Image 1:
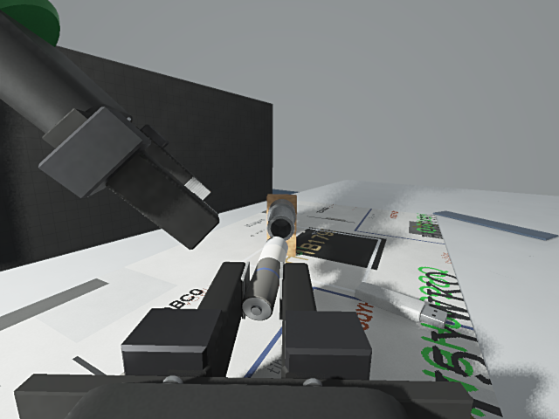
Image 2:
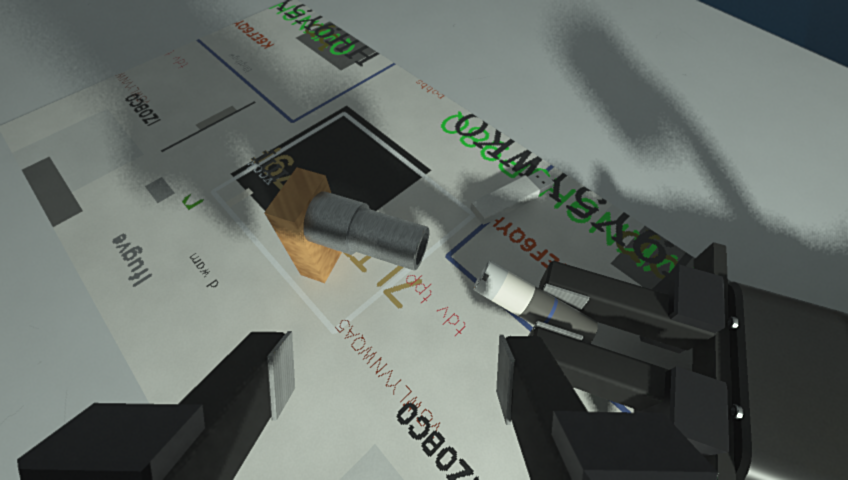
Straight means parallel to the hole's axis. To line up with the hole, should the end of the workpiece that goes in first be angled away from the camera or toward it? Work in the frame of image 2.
away
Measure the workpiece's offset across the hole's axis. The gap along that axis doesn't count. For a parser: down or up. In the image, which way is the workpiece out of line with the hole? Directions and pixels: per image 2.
down
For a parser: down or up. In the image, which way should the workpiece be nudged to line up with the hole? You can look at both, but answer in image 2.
up
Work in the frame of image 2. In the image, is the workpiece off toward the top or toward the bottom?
Bottom
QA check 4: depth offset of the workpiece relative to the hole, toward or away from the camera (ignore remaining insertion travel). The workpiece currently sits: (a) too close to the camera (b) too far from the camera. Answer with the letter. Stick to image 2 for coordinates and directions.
b
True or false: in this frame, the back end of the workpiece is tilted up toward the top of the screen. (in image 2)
False
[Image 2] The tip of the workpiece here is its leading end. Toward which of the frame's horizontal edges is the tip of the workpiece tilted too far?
Toward the top edge
